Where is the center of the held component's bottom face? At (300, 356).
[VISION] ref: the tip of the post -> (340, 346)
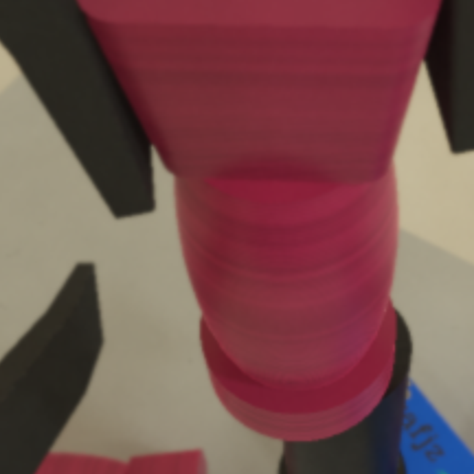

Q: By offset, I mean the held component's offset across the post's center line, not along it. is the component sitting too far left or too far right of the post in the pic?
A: too far left
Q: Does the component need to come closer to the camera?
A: No.
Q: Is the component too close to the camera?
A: Yes.
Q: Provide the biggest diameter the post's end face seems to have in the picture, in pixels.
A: 143
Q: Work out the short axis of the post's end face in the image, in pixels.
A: 124
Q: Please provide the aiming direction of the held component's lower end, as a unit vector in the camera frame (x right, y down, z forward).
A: [0.05, 0.50, 0.87]
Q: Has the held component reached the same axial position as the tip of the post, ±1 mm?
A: yes
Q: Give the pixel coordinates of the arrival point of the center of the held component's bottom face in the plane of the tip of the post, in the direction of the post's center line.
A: (300, 356)
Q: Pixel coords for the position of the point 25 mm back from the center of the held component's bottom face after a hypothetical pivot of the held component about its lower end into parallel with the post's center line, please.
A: (291, 254)
